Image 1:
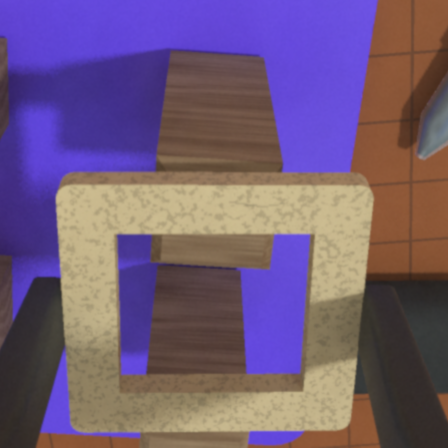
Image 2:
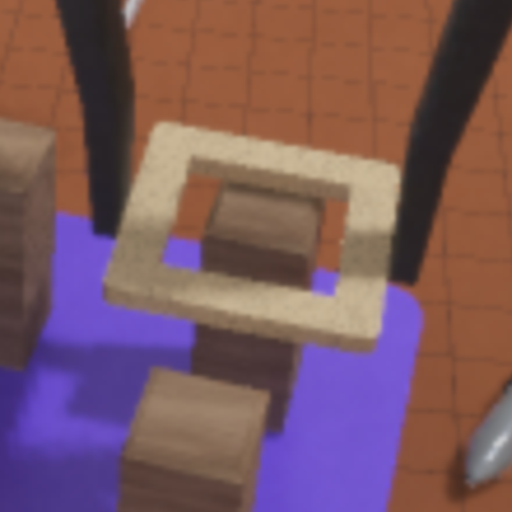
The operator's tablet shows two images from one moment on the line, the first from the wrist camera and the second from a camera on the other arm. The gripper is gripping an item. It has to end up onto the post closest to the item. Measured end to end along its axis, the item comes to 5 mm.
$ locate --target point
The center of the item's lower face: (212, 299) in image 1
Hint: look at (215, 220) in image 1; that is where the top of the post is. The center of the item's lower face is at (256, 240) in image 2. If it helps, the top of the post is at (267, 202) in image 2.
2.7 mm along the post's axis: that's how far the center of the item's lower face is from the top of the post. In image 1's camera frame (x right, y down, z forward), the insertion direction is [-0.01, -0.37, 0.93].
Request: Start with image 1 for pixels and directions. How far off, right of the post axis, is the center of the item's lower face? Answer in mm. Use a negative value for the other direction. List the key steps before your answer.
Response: Leading end at (212, 299), post at (215, 220)
Gap along the axis ≈ 2.7 mm
Pushed straight on, it lands at (212, 290)
Its miss has a component of 2.9 px left
Scale that way ≈ 5.46 px/mm
Offset = 2.9 / 5.46 = 0.5 mm
Answer: -0.5

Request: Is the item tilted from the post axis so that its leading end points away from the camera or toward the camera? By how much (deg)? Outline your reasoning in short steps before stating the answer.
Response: If it were straight, the item would be seen about 38° from end-on
It's seen about 37° from end-on
Its rear end leans 38 - 37 = 1° toward the camera, so its leading end points away from the camera
Answer: 1° away

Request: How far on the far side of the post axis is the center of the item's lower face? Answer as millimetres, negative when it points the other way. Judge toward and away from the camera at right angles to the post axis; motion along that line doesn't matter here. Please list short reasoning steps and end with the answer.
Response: Image 1: leading end at (212, 299), post at (215, 220)
Image 2: leading end at (256, 240), post at (267, 202)
Let g be the gap along the axis, d the offset away from image 1's camera, and s the offset to the right in image 1
s ≈ -0.5 mm
In image 1 it looks 14.4 mm out along the axis: 0.53 g + 0.85 d = 14.4
In image 2 it looks -7.8 mm out along the axis: 0.76 g - 0.65 d - 0.03 s = -7.8
Solving: g = 2.7 mm, d = 15.2 mm
Answer: 15.2

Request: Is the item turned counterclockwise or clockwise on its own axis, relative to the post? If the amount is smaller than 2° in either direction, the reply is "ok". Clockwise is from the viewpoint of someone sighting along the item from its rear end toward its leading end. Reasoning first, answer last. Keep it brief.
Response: Across its leading end, its midline runs from (67, 300) to (355, 299)
Matched to the post, that would run from (67, 292) to (354, 306)
So it's rolled about 4° counterclockwise
Answer: counterclockwise

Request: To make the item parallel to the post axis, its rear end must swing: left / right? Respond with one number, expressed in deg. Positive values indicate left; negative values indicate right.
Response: 1
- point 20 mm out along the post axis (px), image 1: (215, 289)
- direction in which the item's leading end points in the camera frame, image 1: [-0.03, -0.36, 0.93]
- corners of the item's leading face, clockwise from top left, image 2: (154, 138), (397, 183), (375, 359), (99, 304)
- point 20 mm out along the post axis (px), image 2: (276, 127)
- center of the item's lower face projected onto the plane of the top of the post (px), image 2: (255, 250)
